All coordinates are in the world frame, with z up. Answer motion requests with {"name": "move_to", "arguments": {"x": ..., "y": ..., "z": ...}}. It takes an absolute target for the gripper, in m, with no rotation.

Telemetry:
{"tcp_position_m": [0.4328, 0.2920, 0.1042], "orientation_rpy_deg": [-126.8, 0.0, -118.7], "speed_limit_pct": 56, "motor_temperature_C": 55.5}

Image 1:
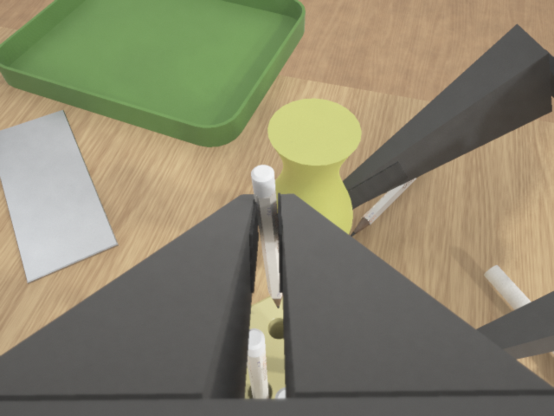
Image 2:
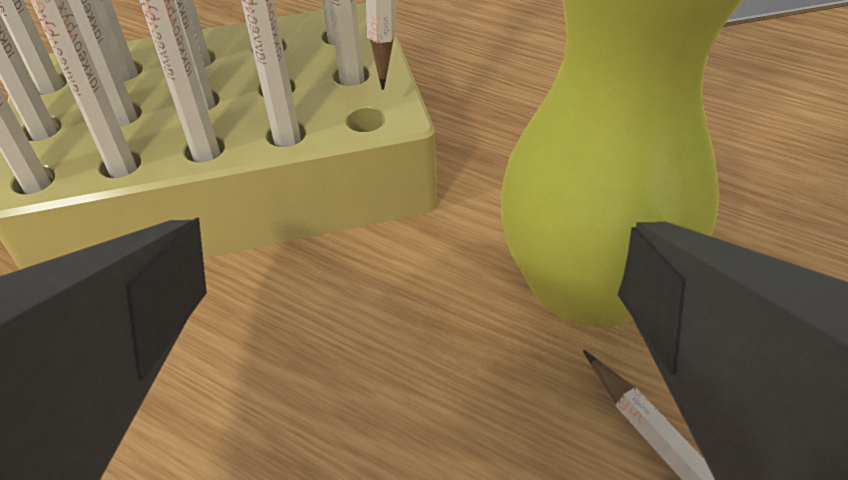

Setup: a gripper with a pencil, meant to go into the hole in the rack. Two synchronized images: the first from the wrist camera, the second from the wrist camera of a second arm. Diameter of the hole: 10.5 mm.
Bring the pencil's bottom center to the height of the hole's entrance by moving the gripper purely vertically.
{"name": "move_to", "arguments": {"x": 0.4328, "y": 0.2920, "z": 0.0938}}
